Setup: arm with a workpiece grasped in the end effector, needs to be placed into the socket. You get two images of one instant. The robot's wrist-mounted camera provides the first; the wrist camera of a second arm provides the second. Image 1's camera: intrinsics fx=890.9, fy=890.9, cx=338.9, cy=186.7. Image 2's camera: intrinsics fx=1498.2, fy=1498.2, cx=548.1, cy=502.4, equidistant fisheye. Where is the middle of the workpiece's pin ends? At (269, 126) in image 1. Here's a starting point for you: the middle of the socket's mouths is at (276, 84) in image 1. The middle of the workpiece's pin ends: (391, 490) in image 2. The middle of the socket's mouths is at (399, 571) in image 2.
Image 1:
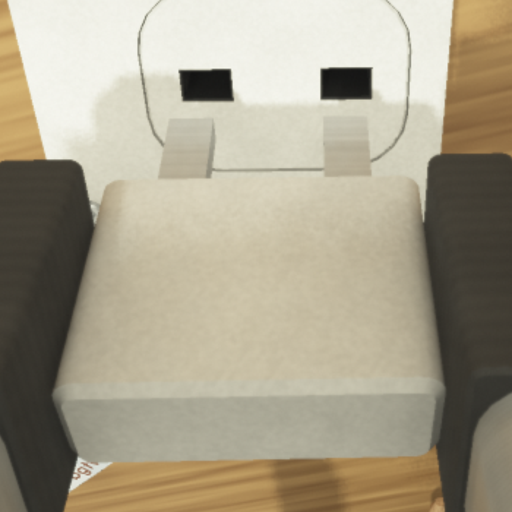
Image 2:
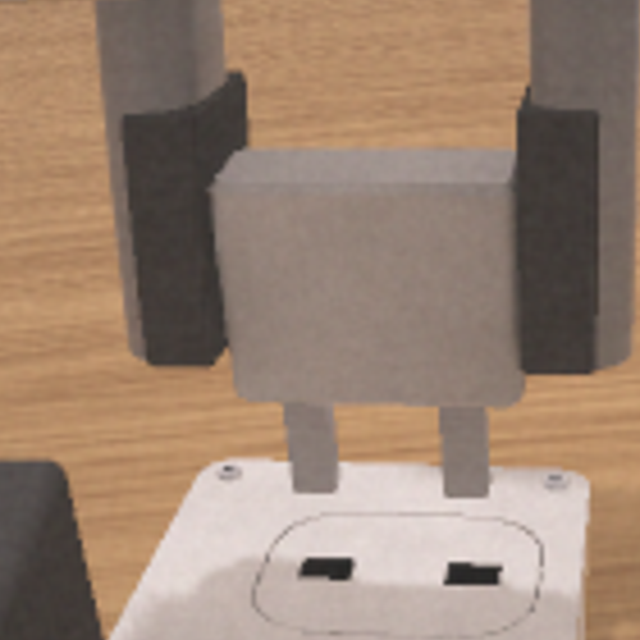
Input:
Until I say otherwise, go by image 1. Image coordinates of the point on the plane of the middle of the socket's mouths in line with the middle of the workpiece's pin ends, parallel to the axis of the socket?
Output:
(272, 79)

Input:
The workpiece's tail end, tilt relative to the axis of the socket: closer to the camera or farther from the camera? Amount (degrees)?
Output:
5 degrees farther

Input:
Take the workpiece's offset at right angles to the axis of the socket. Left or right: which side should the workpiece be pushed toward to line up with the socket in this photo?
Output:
right

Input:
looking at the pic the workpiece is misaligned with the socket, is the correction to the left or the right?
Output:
to the right

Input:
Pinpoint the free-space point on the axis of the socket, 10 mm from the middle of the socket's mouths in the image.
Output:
(274, 119)

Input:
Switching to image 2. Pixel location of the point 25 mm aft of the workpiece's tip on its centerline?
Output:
(379, 337)

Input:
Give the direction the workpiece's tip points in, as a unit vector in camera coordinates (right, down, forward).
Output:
[0.01, 0.82, 0.58]

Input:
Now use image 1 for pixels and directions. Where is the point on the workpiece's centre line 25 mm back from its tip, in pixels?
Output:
(262, 251)

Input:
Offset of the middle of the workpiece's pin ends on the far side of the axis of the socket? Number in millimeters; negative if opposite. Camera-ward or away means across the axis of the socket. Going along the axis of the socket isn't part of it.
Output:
-0.9

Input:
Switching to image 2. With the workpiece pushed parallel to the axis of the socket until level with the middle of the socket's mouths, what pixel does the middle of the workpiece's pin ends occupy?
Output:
(396, 567)

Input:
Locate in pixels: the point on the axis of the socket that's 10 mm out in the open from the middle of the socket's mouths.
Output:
(396, 513)

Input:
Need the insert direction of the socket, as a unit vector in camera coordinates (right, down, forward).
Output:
[0.00, 0.87, 0.50]
